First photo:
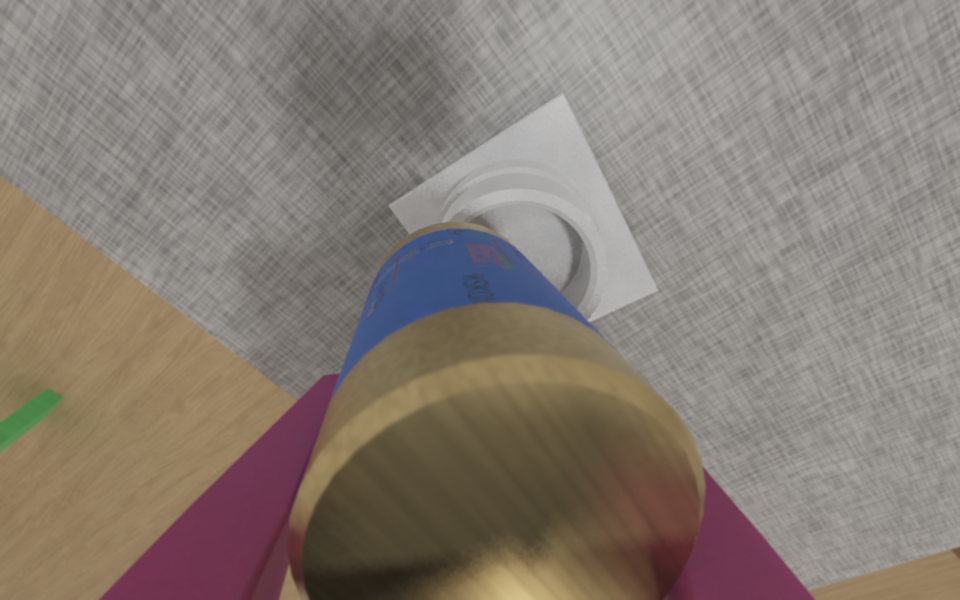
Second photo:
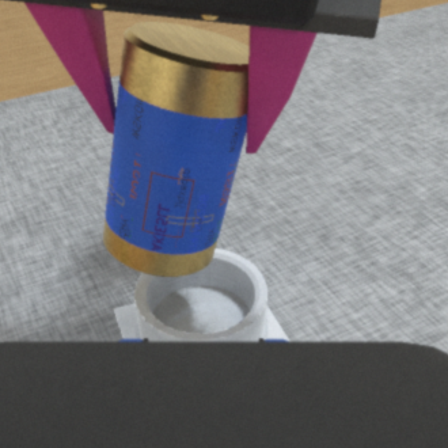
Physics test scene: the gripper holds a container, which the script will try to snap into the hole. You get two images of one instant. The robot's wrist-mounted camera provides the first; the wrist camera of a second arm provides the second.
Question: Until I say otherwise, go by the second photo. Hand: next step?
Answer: Tilt the container's back end 13 deg left and 6 deg toward the camera, pivoting on its leading end. Move the container 18.5 mm right and 7.6 mm toward the camera. Then slide it straight in.
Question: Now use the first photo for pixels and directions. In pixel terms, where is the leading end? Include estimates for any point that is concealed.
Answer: (454, 302)
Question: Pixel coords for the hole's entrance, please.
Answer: (516, 278)
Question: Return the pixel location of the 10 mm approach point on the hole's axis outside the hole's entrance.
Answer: (517, 291)
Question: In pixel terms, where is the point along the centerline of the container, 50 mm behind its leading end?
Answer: (473, 386)
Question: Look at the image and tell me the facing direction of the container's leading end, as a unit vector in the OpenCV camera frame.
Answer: [-0.13, -0.33, 0.93]
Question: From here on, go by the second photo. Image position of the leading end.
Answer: (158, 246)
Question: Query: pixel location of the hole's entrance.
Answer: (200, 289)
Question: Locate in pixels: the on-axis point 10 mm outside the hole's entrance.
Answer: (200, 274)
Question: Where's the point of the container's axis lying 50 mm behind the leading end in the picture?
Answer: (177, 143)
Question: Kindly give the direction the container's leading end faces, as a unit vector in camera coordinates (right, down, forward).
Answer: [-0.20, 0.77, 0.60]
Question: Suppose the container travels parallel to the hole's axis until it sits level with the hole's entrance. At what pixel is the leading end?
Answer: (162, 280)
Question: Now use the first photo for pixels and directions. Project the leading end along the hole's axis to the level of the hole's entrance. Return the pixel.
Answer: (461, 272)
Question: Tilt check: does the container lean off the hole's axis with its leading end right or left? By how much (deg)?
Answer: Left, 10 deg
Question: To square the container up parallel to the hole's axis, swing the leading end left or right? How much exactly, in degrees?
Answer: Right, 10 deg
